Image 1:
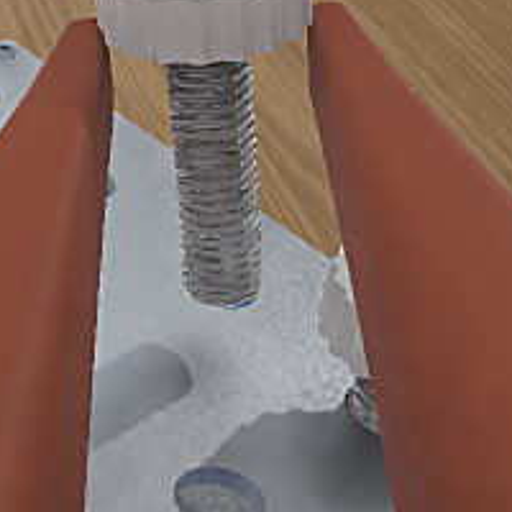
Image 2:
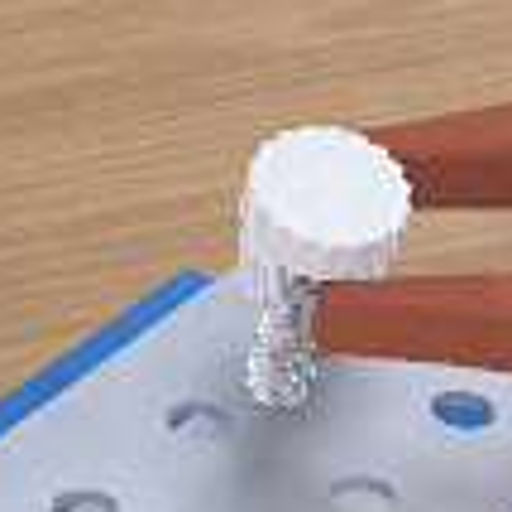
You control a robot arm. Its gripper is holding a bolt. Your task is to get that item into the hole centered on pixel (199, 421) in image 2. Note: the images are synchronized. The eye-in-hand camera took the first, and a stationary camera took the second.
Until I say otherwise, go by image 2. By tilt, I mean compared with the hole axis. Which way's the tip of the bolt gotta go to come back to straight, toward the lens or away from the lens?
Toward
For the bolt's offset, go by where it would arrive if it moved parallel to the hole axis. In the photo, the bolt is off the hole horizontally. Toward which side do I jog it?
The left side
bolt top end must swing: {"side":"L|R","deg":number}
{"side":"L","deg":6}
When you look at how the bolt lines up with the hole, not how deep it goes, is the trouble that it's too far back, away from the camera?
Yes
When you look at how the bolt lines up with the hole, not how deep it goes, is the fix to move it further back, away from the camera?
No
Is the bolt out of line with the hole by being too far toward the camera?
No
